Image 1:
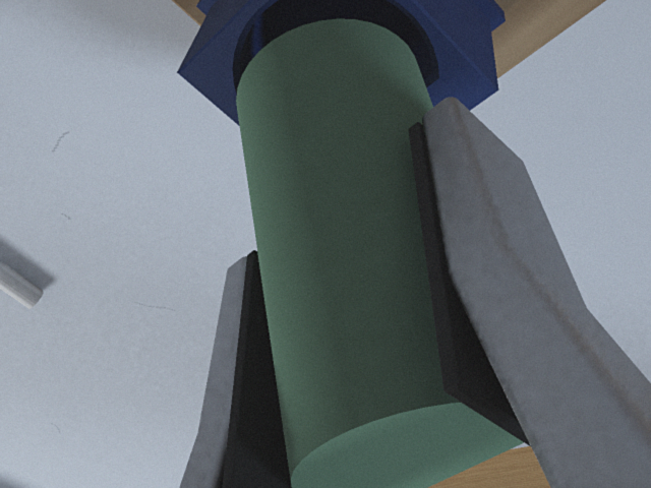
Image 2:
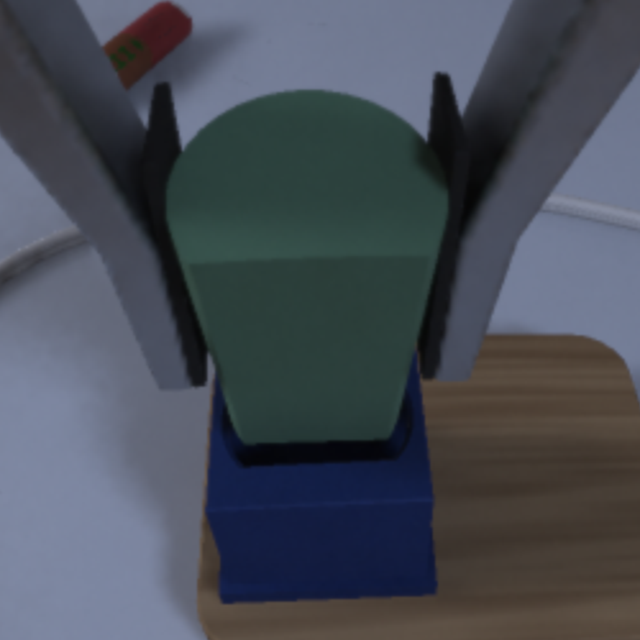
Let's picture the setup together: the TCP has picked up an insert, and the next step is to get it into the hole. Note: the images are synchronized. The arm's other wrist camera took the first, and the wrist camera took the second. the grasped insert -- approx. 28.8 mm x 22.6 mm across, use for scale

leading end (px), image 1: x=329, y=96
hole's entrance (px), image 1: x=334, y=82
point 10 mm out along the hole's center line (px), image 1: x=328, y=115
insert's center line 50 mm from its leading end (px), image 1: x=402, y=388
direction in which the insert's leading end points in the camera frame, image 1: [-0.17, -0.79, 0.59]
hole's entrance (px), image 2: x=316, y=415
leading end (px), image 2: x=314, y=394
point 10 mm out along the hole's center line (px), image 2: x=312, y=376
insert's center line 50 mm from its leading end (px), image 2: x=308, y=234
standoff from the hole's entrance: 4.9 mm
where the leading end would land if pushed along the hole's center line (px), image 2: x=316, y=413
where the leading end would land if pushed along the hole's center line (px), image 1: x=332, y=80
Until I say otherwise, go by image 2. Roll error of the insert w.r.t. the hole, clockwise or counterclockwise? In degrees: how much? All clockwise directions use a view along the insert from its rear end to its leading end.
counterclockwise, 0.2 deg
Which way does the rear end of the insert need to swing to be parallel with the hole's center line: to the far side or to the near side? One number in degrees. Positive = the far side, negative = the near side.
19.8
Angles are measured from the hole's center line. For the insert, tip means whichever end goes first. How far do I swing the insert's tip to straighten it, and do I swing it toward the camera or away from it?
19.8°, toward the camera
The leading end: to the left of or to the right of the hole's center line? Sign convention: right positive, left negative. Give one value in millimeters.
-0.1
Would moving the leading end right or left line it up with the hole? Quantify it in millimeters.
right, 0.1 mm
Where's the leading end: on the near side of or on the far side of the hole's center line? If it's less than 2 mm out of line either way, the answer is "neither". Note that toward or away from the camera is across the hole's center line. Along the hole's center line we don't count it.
neither
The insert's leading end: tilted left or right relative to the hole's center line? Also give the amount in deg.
left, 1.4 deg
